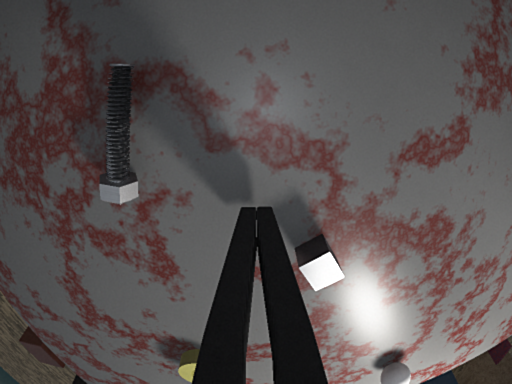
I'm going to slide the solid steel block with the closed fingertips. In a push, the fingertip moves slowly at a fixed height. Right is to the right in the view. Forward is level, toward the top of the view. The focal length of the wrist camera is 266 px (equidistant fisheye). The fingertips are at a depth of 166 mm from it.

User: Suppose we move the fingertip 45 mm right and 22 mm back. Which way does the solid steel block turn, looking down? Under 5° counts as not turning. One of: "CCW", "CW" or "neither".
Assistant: CW

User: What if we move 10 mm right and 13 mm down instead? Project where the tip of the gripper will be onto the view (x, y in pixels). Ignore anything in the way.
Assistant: (272, 211)
